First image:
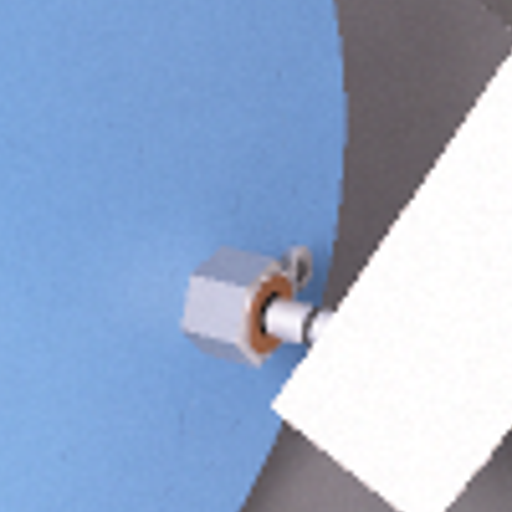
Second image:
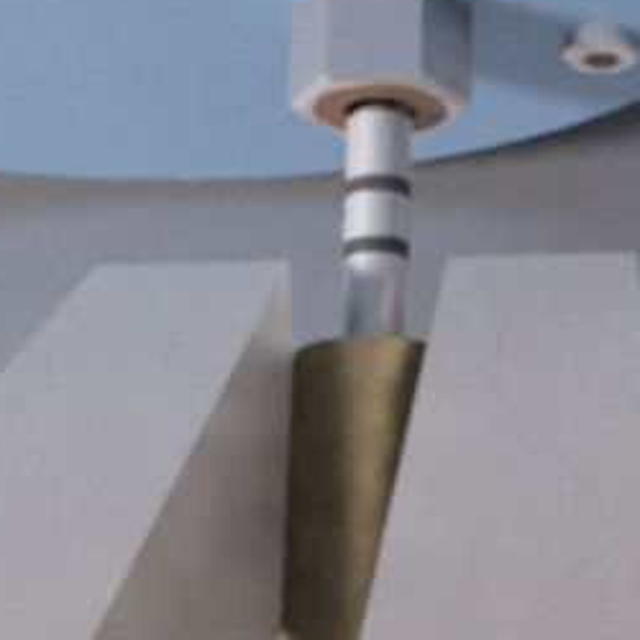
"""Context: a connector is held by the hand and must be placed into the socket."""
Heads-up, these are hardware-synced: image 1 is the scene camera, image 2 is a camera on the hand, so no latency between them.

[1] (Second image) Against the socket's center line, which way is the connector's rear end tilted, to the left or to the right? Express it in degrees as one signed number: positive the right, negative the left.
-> 0

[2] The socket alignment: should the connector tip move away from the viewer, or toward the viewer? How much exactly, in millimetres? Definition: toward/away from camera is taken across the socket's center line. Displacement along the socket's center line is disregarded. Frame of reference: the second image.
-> 0 mm

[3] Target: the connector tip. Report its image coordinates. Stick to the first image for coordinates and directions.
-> (271, 315)

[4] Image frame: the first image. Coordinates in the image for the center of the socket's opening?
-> (270, 314)

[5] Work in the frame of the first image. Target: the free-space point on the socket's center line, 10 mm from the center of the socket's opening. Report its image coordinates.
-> (365, 337)

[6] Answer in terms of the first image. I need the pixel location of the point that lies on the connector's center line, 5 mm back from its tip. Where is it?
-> (319, 327)

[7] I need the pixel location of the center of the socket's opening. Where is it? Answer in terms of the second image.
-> (380, 110)

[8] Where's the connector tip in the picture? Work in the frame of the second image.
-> (380, 113)

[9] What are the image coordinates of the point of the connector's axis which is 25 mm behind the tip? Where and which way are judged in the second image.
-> (366, 565)

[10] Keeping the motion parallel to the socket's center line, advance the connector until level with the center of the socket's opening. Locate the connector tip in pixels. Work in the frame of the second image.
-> (381, 111)

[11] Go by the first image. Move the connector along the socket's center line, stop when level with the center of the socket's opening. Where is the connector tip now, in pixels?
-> (270, 315)

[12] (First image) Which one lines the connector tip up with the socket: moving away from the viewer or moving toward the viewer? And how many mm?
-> 0 mm
